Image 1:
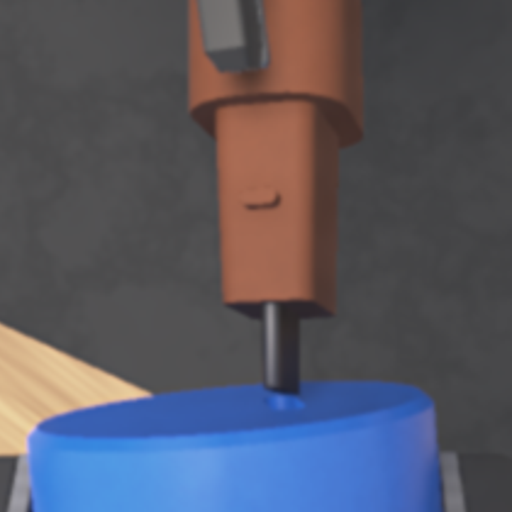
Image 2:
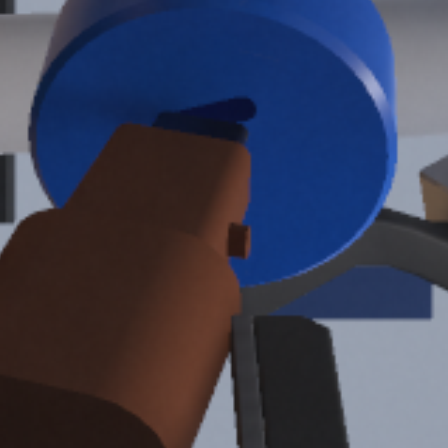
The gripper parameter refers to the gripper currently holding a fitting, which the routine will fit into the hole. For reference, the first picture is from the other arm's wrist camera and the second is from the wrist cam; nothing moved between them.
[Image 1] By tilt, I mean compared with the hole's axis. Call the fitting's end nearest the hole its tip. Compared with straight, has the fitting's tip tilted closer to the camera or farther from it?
Closer to the camera.

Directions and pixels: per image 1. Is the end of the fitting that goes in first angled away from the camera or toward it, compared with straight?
toward

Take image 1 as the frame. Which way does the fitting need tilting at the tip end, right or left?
Right
